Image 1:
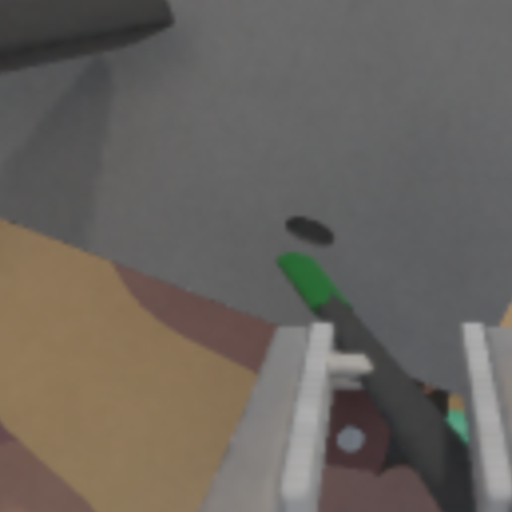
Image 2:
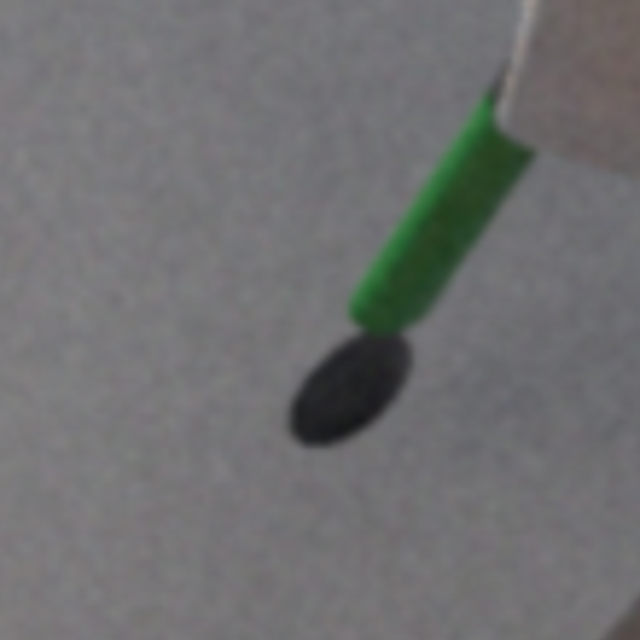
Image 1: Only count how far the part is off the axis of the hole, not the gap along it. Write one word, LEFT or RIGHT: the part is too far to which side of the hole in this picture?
LEFT

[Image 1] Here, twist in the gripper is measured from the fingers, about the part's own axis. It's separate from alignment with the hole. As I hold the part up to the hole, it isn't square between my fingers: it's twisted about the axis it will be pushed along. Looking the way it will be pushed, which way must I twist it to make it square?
Counterclockwise

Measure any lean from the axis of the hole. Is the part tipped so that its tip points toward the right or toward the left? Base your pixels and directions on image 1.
Its tip points toward the left.

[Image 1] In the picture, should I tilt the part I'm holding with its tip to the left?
No

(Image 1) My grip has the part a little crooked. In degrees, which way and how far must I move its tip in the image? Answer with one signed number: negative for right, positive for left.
-32°

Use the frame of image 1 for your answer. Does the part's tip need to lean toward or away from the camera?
It needs to lean away from the camera.

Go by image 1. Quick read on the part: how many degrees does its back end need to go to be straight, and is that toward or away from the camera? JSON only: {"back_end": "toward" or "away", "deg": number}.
{"back_end": "toward", "deg": 9}

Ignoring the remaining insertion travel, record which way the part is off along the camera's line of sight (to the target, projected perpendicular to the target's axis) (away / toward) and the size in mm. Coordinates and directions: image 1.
Away, 1.1 mm

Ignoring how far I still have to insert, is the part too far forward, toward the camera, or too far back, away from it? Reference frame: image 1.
It's too far back.
